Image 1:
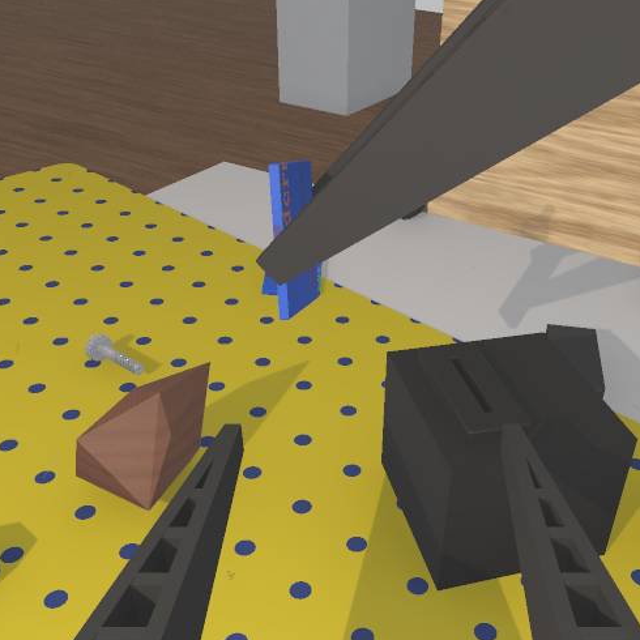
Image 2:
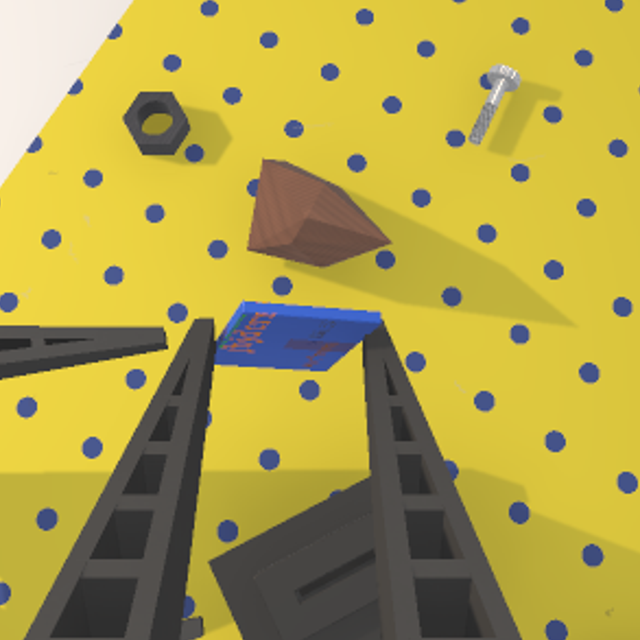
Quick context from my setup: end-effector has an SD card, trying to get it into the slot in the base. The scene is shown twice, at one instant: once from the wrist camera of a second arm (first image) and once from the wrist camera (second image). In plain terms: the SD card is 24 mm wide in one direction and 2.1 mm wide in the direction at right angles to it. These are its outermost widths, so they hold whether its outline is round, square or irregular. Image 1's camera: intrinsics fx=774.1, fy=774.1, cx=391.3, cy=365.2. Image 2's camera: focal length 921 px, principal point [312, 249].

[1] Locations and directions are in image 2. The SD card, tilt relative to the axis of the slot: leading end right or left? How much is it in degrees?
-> Left, 16°

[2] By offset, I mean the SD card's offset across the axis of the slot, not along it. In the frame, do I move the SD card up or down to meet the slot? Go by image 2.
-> down

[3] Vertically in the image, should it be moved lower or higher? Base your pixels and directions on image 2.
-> Lower

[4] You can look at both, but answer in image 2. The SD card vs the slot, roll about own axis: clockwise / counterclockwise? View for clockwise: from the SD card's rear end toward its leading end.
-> Clockwise

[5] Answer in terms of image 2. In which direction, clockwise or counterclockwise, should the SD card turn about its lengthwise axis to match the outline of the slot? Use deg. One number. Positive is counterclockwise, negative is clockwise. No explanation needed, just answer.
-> 27

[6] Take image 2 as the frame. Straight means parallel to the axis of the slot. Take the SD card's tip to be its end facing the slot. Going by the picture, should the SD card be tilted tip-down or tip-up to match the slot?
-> tip-up

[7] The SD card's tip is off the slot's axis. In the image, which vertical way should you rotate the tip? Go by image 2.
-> Up

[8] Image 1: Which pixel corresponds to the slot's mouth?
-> [471, 383]

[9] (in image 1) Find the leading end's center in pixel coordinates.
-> [300, 308]

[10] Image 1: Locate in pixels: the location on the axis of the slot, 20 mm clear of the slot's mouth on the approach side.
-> [479, 315]

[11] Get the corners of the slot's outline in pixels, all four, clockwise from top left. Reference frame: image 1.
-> [450, 358], [458, 357], [494, 410], [485, 411]

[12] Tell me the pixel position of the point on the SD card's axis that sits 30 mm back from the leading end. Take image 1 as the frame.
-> [291, 171]

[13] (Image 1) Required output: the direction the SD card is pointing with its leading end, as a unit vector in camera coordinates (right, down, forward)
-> [0.03, 0.96, 0.28]

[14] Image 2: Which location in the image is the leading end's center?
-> [267, 363]

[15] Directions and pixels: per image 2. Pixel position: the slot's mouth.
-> [349, 569]

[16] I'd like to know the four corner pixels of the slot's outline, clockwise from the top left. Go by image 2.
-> [295, 591], [397, 537], [402, 547], [300, 602]

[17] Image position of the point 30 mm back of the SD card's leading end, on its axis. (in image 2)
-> [310, 315]

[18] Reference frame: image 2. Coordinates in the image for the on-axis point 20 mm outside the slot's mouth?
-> [353, 576]

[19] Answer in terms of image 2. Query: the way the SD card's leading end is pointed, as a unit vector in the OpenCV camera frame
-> [-0.28, 0.37, 0.88]

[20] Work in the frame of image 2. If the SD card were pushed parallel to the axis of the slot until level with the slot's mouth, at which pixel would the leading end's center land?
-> [272, 380]

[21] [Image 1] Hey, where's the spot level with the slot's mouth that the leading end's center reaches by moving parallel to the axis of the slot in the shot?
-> [302, 399]

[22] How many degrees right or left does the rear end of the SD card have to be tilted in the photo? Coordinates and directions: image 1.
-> 5° right.
